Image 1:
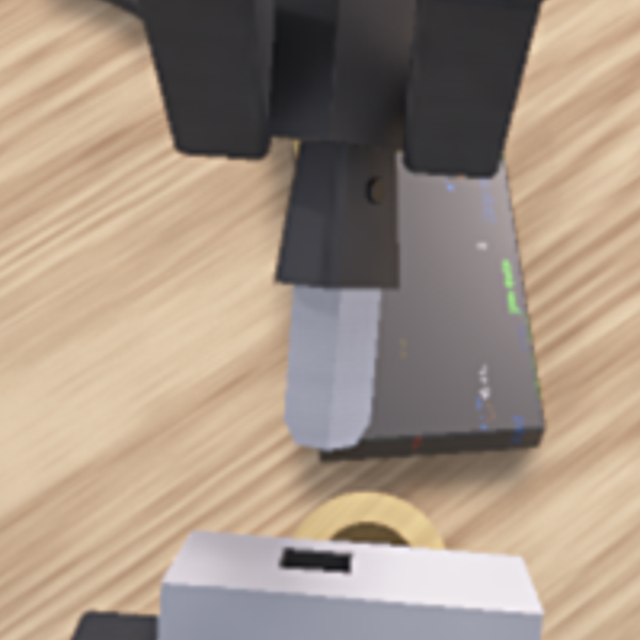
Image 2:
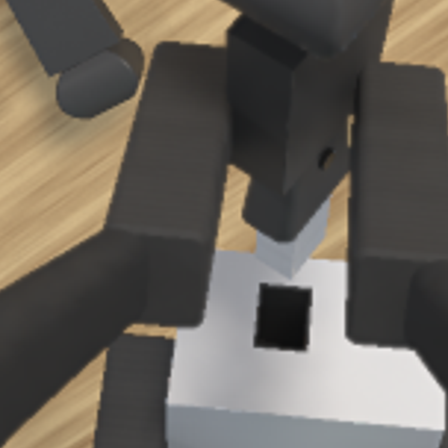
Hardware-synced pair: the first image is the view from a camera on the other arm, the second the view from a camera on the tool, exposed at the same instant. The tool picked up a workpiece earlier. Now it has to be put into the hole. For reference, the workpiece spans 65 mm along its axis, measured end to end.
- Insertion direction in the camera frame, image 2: [-0.07, 0.67, 0.74]

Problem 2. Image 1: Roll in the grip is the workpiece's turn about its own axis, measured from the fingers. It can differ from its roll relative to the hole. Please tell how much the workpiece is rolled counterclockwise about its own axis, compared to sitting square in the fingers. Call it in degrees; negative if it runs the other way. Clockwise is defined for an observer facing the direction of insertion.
-30

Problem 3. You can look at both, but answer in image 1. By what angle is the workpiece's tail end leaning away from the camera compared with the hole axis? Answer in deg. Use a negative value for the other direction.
0
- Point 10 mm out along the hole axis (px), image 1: (324, 457)
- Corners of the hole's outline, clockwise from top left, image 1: (286, 548), (349, 553), (347, 573), (281, 567)
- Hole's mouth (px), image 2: (283, 317)
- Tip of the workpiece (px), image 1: (325, 444)
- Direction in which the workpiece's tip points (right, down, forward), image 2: [-0.07, 0.67, 0.74]
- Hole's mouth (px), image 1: (316, 560)
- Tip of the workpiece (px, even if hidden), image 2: (289, 256)
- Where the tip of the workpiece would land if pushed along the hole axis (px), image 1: (316, 554)

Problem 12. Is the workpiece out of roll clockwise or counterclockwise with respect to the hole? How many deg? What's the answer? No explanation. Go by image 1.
Clockwise, 30 deg

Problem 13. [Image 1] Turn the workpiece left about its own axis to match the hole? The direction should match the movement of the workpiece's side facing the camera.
No

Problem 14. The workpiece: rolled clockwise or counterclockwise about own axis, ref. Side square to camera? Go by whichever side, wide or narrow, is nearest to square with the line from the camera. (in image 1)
Clockwise
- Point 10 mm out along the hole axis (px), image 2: (287, 278)
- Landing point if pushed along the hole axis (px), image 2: (284, 299)
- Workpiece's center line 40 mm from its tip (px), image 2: (311, 56)

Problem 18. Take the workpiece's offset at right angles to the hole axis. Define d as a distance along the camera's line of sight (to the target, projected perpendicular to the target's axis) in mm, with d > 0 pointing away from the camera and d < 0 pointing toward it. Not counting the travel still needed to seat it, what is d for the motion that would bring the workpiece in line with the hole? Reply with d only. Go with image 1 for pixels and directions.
-2
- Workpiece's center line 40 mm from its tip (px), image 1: (359, 17)
